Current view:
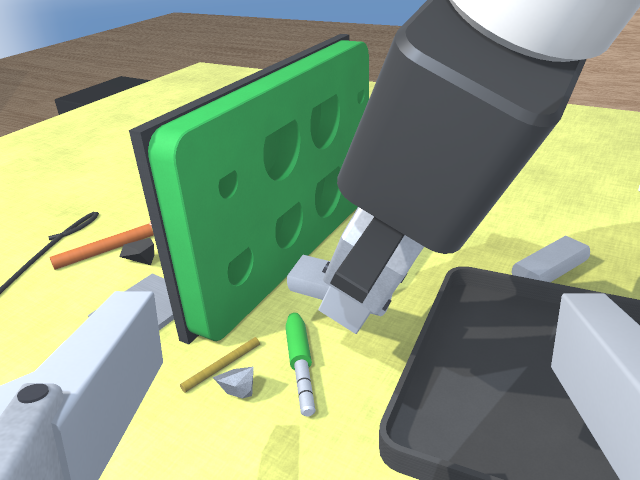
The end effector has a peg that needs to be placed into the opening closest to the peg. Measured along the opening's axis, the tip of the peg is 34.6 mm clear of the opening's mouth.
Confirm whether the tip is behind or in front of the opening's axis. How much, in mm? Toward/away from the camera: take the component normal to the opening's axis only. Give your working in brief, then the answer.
Tip at (297, 272), opening at (240, 265)
Gap along the axis ≈ 34.6 mm
Pushed straight in, it lands at (238, 255)
Its miss has a component of 5.3 px toward the viewer
Scale that way ≈ 1.11 px/mm
Offset = 5.3 / 1.11 = 4.8 mm
Answer: in front, 4.8 mm
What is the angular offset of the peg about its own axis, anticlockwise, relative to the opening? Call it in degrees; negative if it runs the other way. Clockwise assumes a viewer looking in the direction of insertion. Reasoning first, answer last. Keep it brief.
Across its tip, its midline runs from (287, 285) to (306, 260)
Matched to the opening, that would run from (287, 283) to (306, 263)
So it's rolled about 10° anticlockwise
Answer: 10
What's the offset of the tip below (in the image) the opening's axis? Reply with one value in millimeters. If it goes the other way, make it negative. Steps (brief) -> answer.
Tip at (297, 272), opening at (240, 265)
Gap along the axis ≈ 34.6 mm
Pushed straight in, it lands at (238, 255)
Its miss has a component of 9.2 px toward the top of the picture
Scale that way ≈ 1.99 px/mm
Offset = 9.2 / 1.99 = 4.6 mm
Answer: -4.6
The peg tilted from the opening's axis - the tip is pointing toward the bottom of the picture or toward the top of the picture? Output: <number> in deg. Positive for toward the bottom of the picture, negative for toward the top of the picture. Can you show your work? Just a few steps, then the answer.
Tip at (297, 272)
10 mm back along its center line: (315, 277)
If it were straight, that would be at (315, 278)
The difference has a component of 0.6 px toward the top of the picture
At about 2.15 px/mm, that's 0.6 / 2.15 = 0.3 mm
Its back end leans asin(0.3 / 10) = 2° that way, so its tip points toward the bottom of the picture
Answer: 2
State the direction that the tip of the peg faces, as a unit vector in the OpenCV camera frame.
[-0.87, -0.20, 0.45]
